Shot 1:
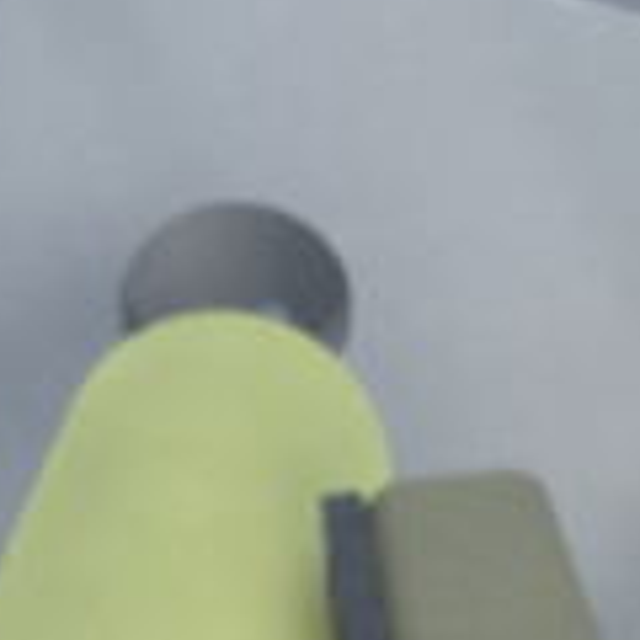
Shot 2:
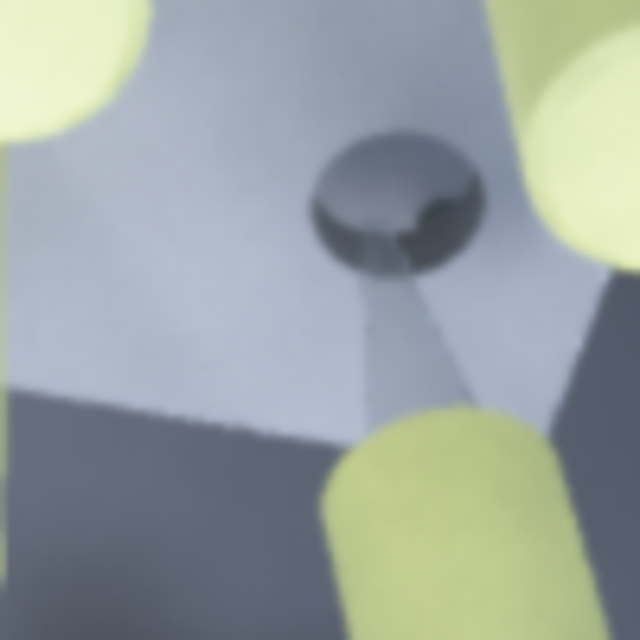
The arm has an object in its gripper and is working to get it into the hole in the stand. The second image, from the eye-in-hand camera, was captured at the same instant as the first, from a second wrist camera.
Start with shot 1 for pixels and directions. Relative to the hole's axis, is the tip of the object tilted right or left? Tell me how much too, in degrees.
Right, 5°

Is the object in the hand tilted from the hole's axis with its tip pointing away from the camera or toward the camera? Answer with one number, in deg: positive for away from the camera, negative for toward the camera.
+8

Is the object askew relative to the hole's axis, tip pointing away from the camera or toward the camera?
Away

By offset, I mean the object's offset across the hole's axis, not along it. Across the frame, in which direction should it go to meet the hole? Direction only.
left

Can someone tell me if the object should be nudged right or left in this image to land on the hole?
It should be nudged left.

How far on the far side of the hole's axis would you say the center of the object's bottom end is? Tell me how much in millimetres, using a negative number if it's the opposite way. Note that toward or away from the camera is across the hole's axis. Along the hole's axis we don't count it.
0

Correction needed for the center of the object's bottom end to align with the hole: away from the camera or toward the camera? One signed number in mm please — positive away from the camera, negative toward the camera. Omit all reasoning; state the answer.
0

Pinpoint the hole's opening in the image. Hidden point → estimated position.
(235, 309)

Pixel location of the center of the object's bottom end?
(272, 321)

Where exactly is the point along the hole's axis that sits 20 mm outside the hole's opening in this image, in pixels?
(231, 484)

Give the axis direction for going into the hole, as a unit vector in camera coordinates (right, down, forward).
[0.02, -0.37, 0.93]

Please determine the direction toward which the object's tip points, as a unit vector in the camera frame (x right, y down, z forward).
[0.11, -0.23, 0.97]

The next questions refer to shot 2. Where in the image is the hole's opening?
(398, 206)

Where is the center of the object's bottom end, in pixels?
(373, 226)

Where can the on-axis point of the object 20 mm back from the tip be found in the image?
(427, 437)

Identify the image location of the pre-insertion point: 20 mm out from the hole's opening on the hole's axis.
(427, 381)

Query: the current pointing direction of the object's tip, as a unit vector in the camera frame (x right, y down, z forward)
[-0.21, -0.71, 0.67]

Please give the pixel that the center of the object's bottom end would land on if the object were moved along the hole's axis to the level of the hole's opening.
(370, 210)

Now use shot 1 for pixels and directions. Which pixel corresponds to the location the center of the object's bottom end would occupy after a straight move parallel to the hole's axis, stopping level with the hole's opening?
(272, 305)

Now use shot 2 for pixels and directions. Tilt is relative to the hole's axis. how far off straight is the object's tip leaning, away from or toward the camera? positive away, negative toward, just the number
-9°

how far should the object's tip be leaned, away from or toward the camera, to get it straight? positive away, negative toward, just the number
+9°
